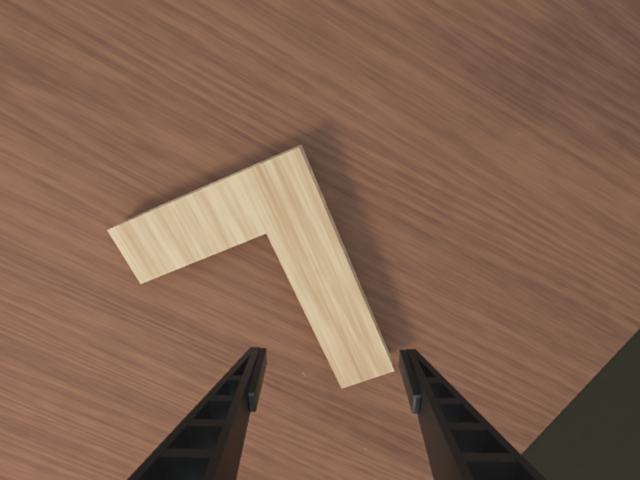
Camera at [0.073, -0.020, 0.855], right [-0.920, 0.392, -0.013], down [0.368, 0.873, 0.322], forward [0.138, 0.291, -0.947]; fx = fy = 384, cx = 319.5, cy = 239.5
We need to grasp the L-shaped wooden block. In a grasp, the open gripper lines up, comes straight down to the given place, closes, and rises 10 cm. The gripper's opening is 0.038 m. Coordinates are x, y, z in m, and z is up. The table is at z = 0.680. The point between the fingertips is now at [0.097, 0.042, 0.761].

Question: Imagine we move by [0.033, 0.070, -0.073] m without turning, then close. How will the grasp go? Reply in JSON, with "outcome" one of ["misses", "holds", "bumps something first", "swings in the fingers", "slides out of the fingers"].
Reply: {"outcome": "misses"}

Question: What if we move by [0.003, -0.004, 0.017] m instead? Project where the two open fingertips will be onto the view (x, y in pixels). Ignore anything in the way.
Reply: [241, 389] and [396, 391]

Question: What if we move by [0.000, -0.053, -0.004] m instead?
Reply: [180, 187] and [328, 188]

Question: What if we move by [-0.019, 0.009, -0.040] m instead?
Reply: [337, 294] and [435, 295]

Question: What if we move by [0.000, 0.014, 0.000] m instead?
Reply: [286, 391] and [413, 392]
